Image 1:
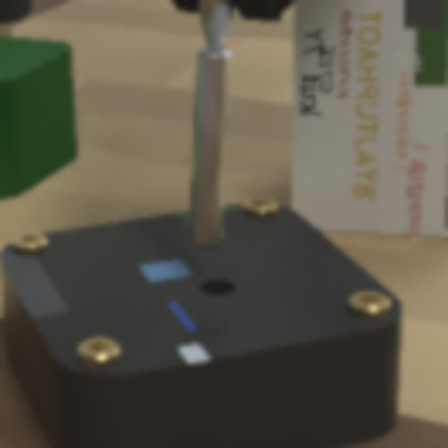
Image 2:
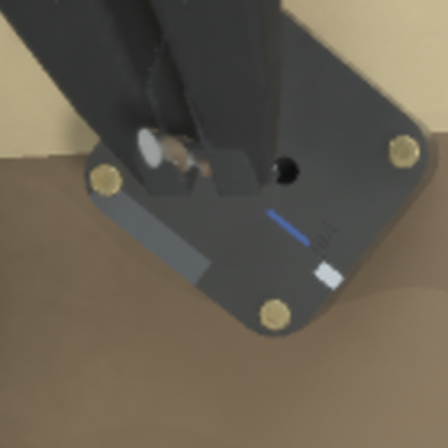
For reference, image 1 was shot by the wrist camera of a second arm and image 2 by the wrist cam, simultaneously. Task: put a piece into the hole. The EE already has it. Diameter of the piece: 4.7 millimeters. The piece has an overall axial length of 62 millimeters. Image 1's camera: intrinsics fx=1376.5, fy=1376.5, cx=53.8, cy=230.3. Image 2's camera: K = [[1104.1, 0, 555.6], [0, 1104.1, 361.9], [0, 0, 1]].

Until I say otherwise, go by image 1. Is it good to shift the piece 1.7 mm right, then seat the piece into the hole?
Not yet. Tilt the piece's rear end 4° left, pivoting on its leading end. Then make that move, and guide it straight in.
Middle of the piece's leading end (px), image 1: [204, 241]
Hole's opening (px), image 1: [217, 287]
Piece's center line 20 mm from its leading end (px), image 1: [211, 107]
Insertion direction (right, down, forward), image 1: [0.06, 0.92, 0.39]
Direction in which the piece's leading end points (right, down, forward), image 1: [-0.01, 0.93, 0.38]
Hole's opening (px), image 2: [284, 170]
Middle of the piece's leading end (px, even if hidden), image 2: [265, 173]
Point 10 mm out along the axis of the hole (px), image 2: [270, 170]
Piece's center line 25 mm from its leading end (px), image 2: [229, 165]
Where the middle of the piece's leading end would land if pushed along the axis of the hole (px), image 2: [276, 173]
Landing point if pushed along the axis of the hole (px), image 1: [205, 286]
